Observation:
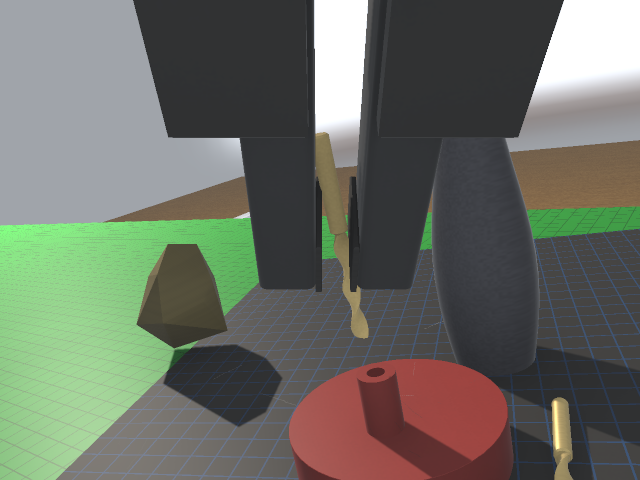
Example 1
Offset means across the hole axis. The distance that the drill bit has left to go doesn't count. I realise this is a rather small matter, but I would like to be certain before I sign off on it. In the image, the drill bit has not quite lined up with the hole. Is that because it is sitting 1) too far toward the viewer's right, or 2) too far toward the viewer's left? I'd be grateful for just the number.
2
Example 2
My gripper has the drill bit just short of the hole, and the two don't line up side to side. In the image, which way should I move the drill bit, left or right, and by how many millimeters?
Right, 2.1 mm
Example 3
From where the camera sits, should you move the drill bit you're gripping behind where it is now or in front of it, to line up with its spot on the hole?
In front
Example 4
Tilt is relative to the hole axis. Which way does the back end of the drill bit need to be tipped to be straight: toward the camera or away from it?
The back end needs to be tipped away from the camera.
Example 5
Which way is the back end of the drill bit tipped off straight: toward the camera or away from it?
The back end is tipped toward the camera.
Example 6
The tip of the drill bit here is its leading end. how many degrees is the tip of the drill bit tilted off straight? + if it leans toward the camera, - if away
-6.9°
